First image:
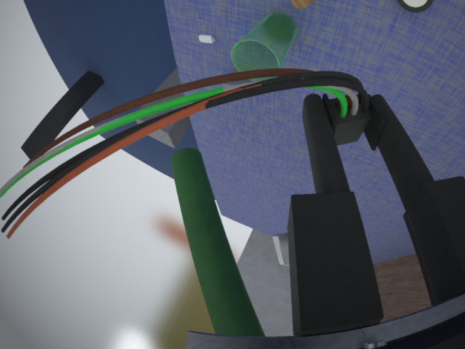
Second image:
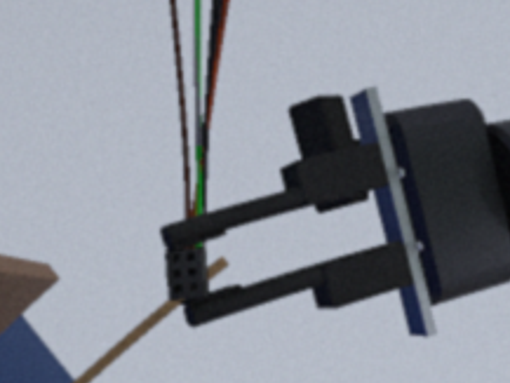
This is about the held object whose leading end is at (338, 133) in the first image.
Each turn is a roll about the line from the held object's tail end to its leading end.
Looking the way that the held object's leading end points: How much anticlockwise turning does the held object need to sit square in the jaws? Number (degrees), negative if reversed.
-11
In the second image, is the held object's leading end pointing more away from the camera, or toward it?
toward
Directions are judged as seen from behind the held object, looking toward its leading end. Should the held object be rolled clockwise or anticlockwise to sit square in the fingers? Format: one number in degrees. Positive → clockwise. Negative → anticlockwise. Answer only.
11
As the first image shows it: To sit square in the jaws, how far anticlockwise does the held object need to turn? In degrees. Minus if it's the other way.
-11
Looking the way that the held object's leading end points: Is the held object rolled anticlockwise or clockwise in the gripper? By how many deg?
anticlockwise, 11 degrees
